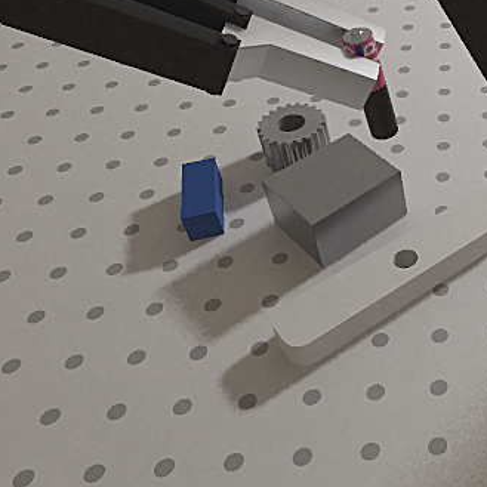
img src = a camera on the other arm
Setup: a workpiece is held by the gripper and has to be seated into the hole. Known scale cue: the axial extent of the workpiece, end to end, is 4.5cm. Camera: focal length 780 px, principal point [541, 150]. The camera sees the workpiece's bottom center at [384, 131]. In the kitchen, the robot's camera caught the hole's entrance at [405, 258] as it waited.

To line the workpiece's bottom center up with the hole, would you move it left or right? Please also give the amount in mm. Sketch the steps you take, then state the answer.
Bottom at [384, 131], hole at [405, 258]
Gap along the axis ≈ 71.6 mm
Pushed straight in, it lands at [406, 258]
Its miss has a component of 1.7 px right
Scale that way ≈ 2.34 px/mm
Offset = 1.7 / 2.34 = 0.7 mm
Final answer: 0.7 mm left

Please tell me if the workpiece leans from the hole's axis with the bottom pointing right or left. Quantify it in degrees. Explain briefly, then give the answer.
Bottom at [384, 131]
30 mm back along its center line: [366, 68]
If it were straight, that would be at [373, 64]
The difference has a component of 7.3 px left
At about 2.91 px/mm, that's 7.3 / 2.91 = 2.5 mm
Its top leans asin(2.5 / 30) = 5° that way, so its bottom points right
Final answer: 5° right
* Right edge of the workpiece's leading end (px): [398, 128]
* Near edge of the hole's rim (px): [406, 268]
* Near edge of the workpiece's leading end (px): [386, 139]
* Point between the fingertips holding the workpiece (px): [373, 69]
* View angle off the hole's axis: 43°
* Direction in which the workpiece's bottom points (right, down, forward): [0.07, 0.72, 0.69]
